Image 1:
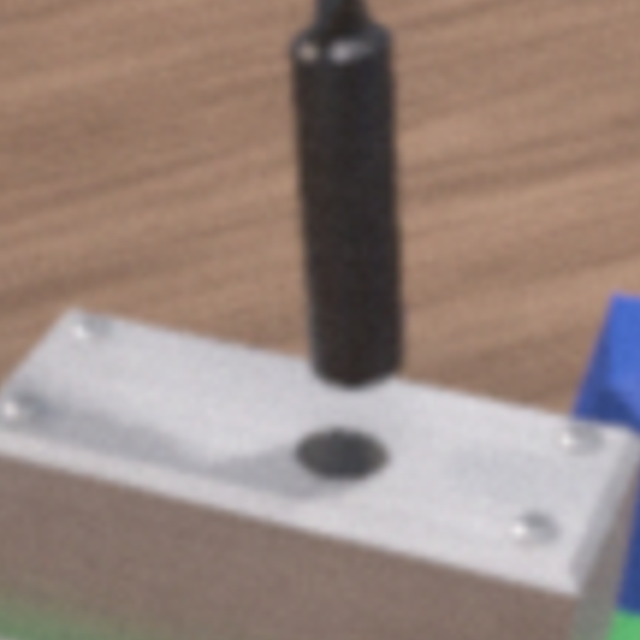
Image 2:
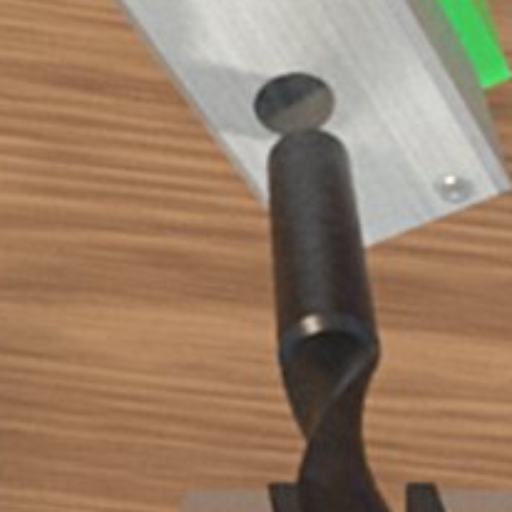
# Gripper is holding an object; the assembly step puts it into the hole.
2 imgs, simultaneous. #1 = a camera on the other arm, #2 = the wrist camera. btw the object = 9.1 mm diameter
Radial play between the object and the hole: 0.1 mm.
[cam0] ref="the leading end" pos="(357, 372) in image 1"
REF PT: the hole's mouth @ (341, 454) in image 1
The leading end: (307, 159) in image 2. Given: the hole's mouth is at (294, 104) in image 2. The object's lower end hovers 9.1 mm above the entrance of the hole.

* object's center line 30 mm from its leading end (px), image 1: (341, 61)
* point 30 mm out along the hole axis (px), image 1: (367, 170)
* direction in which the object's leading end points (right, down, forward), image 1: [0.14, 0.83, 0.53]
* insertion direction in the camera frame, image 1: [0.03, 0.78, 0.63]
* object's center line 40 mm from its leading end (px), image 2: (336, 420)
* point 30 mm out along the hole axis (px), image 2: (318, 300)
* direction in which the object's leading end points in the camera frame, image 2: [0.03, -0.48, 0.88]
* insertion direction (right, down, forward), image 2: [0.00, -0.61, 0.80]
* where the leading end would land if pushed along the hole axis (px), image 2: (301, 107)
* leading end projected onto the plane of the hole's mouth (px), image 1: (350, 453)
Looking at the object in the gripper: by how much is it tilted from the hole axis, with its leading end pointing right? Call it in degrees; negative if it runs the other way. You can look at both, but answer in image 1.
7
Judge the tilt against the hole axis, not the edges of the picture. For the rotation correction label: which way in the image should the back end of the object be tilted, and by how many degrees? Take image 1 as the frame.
Right, 7°
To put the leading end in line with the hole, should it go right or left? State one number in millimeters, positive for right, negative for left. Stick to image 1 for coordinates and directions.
-0.8
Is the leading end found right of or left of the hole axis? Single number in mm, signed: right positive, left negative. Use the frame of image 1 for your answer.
0.8
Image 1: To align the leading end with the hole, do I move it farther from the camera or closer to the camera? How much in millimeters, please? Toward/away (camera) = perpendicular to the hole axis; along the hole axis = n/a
closer, 0.3 mm
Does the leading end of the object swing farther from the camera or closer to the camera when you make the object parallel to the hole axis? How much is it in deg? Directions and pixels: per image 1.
farther, 5°
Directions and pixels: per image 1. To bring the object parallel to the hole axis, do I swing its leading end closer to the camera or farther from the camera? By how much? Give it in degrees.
farther, 5°
